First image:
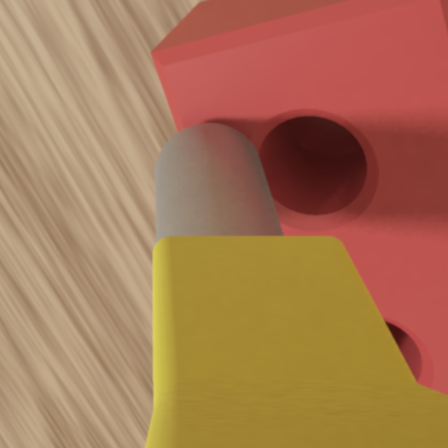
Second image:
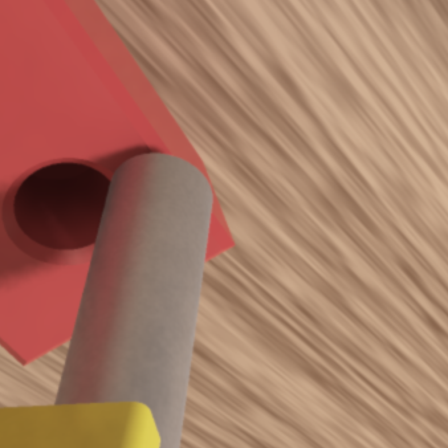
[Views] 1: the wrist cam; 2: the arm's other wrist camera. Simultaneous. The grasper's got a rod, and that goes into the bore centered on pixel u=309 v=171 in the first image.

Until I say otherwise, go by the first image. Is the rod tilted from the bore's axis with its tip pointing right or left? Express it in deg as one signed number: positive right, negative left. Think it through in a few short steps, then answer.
Tip at [208, 173]
10 mm back along its center line: [212, 201]
If it were straight, that would be at [190, 204]
The difference has a component of 19.1 px right
At about 7.39 px/mm, that's 19.1 / 7.39 = 2.6 mm
Its rear end leans asin(2.6 / 10) = 15° that way, so its tip points left
Final answer: -15
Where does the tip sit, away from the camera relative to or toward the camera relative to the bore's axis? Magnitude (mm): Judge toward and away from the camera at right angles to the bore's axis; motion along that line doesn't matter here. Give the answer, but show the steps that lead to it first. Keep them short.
The first image: tip at [208, 173], bore at [309, 171]
The second image: tip at [161, 194], bore at [68, 213]
Let g be the gap along the axis, d the offset away from the first image's camera, and s the offset to the right in the first image
s ≈ -13.0 mm
In the first image it looks 5.0 mm out along the axis: 0.44 g + 0.89 d + 0.1 s = 5.0
In the second image it looks -1.0 mm out along the axis: 0.55 g - 0.82 d - 0.18 s = -1.0
Solving: g = 2.6 mm, d = 5.8 mm
Final answer: Away, 5.8 mm
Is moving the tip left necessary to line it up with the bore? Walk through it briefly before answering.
Tip at [208, 173], bore at [309, 171]
Gap along the axis ≈ 2.5 mm
Pushed straight in, it lands at [212, 166]
Its miss has a component of 90.4 px left
Scale that way ≈ 6.93 px/mm
Offset = 90.4 / 6.93 = 13.0 mm
Final answer: No
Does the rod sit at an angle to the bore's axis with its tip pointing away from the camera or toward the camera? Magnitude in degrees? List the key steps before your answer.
Tip at [208, 173]
10 mm back along its center line: [212, 201]
If it were straight, that would be at [190, 204]
The difference has a component of 10.7 px toward the camera
At about 6.36 px/mm, that's 10.7 / 6.36 = 1.7 mm
Its rear end leans asin(1.7 / 10) = 10° that way, so its tip points away from the camera
Final answer: Away, 10°
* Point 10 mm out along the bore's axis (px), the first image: [298, 203]
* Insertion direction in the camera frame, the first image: [0.30, -0.41, 0.86]
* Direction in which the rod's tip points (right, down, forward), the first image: [0.00, -0.37, 0.93]
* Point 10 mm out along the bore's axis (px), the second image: [75, 251]
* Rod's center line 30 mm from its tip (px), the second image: [133, 340]
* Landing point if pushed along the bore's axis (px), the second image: [159, 186]
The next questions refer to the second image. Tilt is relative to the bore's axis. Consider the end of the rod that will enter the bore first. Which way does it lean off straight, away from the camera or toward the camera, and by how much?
Toward the camera, 5°
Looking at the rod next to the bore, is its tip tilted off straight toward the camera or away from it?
Its tip is tilted off toward the camera.
